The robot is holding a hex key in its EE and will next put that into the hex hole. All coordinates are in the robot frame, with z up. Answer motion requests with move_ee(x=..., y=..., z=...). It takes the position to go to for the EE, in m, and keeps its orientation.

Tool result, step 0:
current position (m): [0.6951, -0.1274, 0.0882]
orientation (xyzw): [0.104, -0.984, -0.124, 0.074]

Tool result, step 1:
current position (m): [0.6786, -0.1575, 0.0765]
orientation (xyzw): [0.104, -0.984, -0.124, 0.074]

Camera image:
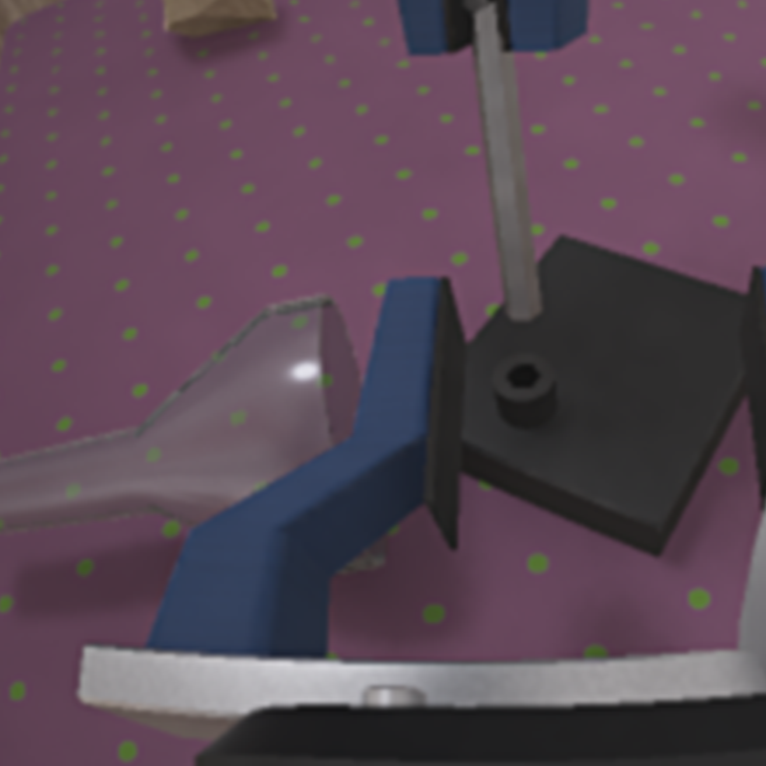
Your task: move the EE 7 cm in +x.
move_ee(x=0.7486, y=-0.1575, z=0.0765)

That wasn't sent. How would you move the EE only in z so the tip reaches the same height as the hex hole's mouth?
move_ee(x=0.6786, y=-0.1575, z=0.0607)

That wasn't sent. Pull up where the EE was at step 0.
[0.6951, -0.1274, 0.0882]

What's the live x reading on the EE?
0.6786 m
